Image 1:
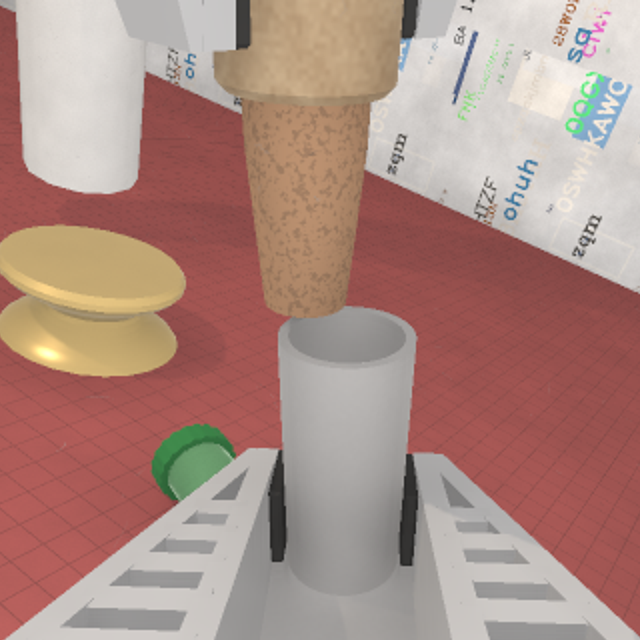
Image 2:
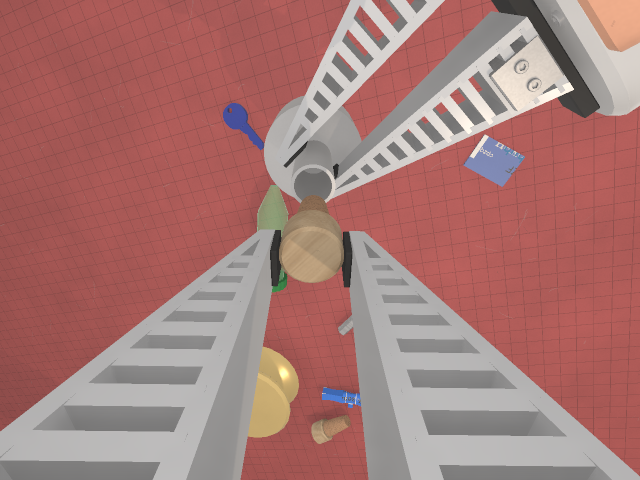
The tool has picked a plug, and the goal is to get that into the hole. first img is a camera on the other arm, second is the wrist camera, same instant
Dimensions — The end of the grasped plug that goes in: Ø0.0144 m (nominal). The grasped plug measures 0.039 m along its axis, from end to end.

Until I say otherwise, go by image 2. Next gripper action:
Move the plug 8 mm towards the camera. Then guide it straight in.
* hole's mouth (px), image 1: (347, 335)
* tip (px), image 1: (305, 300)
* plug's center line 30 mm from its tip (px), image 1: (306, 35)
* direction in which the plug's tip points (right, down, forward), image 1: [-0.04, 0.78, 0.62]
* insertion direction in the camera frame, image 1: [-0.01, 0.79, 0.61]
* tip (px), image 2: (313, 207)
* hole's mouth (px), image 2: (313, 186)
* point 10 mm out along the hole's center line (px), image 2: (312, 195)
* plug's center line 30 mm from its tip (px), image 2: (312, 243)
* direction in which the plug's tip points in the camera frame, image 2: [0.00, -0.47, 0.88]
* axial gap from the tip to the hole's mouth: 2 mm
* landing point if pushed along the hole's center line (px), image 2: (313, 205)
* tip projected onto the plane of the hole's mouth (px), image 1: (305, 313)
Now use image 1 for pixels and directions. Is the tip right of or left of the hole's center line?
left
